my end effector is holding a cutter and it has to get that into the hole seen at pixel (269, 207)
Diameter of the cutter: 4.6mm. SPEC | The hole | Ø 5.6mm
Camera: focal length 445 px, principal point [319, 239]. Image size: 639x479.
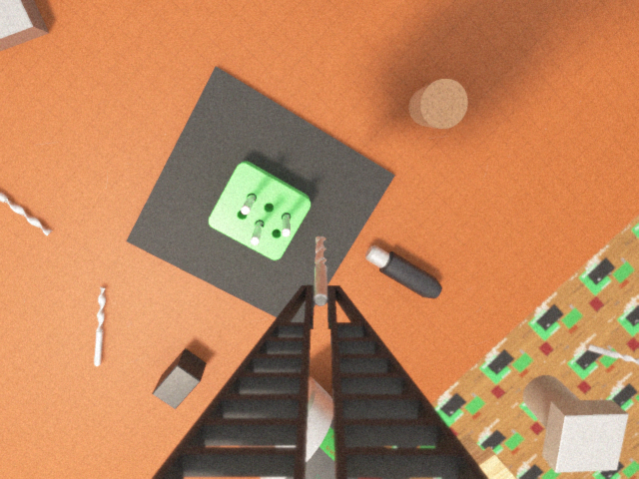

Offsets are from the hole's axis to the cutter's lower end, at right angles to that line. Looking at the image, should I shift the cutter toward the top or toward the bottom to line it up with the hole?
Shift it toward the top of the image.
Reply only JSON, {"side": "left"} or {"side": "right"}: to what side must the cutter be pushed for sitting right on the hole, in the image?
{"side": "left"}
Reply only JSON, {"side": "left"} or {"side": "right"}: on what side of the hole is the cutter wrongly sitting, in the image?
{"side": "right"}
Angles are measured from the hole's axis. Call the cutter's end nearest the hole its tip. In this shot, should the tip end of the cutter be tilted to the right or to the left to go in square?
It should be tilted to the left.
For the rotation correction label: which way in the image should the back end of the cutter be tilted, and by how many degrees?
Right, 4.3°
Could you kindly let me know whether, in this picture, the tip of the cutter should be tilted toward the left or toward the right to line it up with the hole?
The tip should be tilted toward the left.
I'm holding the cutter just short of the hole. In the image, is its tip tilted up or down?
Up
